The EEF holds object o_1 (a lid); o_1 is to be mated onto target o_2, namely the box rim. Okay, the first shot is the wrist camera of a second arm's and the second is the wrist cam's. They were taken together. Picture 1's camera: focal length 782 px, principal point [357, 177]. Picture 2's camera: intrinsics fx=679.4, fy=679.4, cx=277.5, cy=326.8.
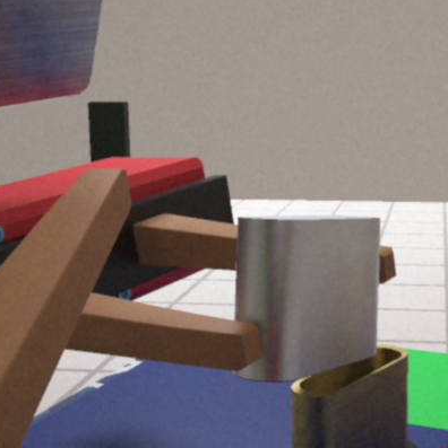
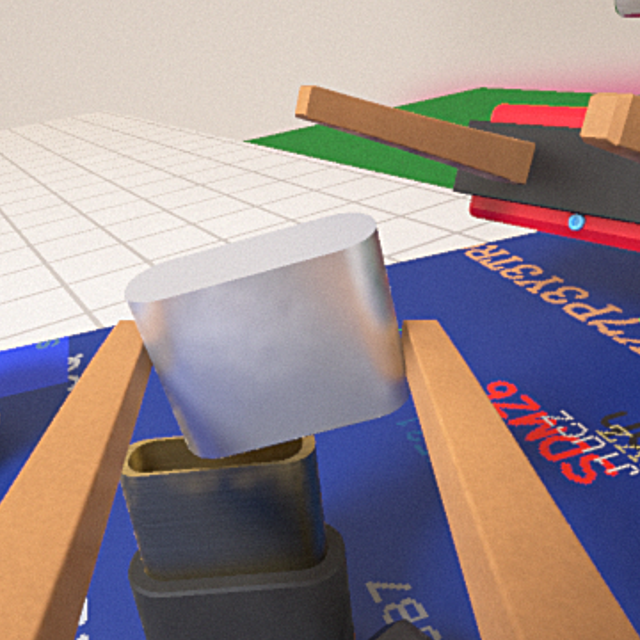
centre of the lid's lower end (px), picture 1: [309, 362]
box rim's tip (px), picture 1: [353, 368]
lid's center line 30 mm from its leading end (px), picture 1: [314, 218]
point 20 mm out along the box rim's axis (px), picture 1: [352, 282]
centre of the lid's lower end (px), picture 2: [297, 412]
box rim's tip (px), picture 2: [215, 450]
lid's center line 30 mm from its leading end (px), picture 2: [249, 257]
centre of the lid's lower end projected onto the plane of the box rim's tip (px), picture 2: [301, 441]
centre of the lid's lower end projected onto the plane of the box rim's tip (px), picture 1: [309, 391]
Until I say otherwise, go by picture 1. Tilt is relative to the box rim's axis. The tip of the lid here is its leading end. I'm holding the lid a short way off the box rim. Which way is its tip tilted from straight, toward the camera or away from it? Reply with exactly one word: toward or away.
toward
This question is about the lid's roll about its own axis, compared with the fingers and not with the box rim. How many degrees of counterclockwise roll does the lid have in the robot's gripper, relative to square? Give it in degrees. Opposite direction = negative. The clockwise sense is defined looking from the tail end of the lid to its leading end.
4
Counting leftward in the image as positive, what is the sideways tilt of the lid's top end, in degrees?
-2°
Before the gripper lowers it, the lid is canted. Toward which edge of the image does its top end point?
Right
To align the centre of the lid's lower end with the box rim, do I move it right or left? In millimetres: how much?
right, 9 mm
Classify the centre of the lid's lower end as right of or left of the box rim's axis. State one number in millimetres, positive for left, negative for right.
9
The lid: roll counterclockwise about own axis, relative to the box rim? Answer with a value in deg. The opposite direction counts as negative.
4
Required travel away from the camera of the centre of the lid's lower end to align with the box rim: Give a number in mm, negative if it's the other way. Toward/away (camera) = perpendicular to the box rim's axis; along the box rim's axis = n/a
12
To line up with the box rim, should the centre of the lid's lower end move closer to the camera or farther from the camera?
farther
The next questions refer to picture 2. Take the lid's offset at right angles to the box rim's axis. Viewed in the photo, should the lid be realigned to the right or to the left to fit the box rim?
Left
